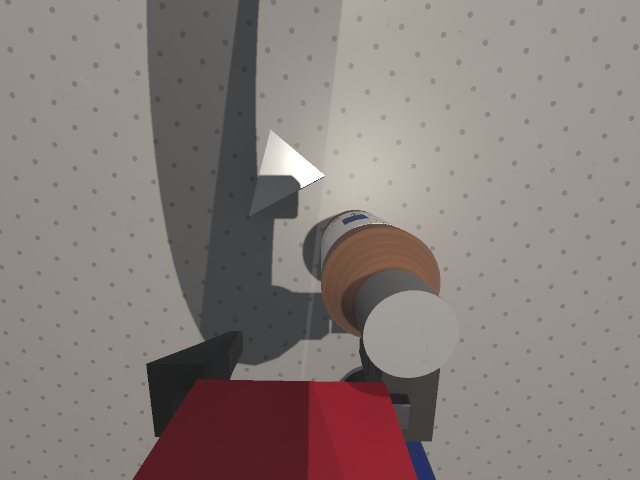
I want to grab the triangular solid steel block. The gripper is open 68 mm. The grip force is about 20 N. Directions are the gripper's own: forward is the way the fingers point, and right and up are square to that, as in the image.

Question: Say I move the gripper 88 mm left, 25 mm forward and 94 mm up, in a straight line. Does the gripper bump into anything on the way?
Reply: Yes.

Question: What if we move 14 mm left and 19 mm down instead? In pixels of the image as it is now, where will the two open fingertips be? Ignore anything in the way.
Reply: [220, 368] and [334, 370]

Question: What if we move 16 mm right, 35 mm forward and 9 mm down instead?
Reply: [279, 324] and [373, 326]

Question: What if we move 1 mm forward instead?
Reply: [243, 339] and [359, 341]

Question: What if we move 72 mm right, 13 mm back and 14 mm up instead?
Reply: [372, 332] and [501, 334]

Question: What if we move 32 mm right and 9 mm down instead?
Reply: [297, 355] and [412, 356]

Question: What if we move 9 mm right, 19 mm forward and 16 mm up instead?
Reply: [265, 301] and [371, 302]

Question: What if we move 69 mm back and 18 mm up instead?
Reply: [178, 412] and [392, 415]

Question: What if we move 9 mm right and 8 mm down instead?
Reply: [258, 353] and [373, 355]
